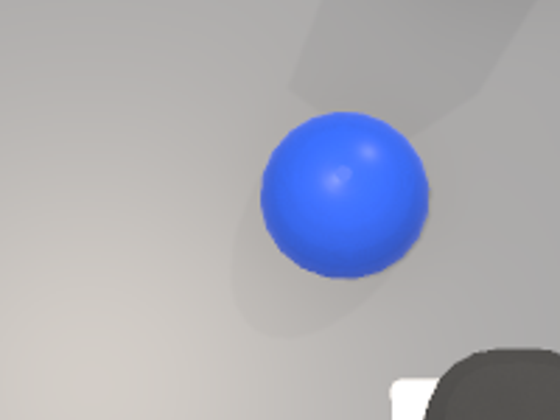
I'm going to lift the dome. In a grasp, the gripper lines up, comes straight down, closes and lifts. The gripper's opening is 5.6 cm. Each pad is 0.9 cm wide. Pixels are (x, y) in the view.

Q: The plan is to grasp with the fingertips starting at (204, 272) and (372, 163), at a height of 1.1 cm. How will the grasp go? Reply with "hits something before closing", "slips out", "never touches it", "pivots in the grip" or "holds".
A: hits something before closing
